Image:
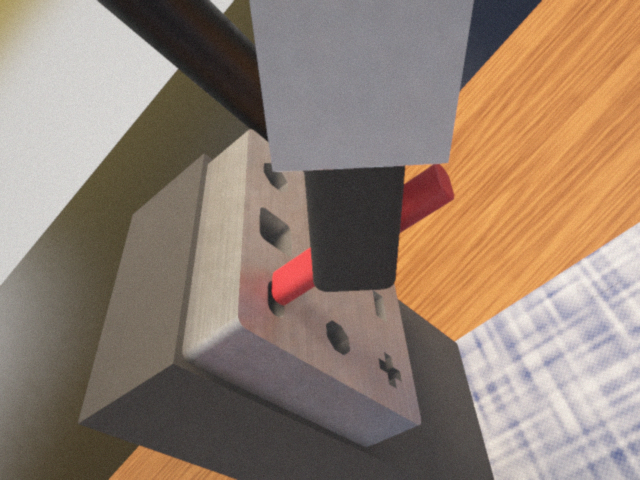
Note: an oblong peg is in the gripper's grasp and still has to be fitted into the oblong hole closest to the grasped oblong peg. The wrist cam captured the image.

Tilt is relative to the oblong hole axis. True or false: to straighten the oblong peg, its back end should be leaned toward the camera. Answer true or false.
false

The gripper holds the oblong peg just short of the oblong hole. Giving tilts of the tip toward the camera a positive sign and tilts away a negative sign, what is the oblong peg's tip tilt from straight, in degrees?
-3°

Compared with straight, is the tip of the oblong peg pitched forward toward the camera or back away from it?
The tip is pitched back away from the camera.

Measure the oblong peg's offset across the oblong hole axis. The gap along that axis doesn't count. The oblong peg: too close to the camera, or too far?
Too far

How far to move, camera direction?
4 mm toward the camera.

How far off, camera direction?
4 mm too far from the camera.

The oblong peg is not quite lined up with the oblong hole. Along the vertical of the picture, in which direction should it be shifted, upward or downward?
Downward

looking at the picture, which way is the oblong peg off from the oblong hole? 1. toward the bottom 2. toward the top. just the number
2

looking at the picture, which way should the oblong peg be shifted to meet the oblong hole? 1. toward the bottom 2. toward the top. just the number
1
